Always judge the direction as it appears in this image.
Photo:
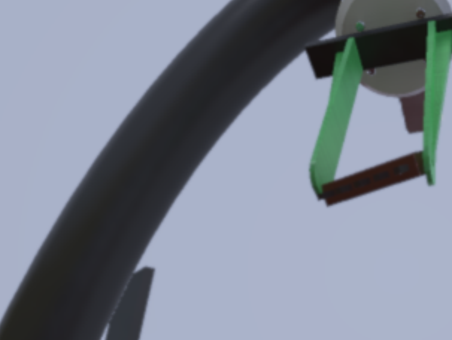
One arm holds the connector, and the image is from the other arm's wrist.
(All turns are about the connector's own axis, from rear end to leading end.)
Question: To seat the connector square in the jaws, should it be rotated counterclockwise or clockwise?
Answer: clockwise
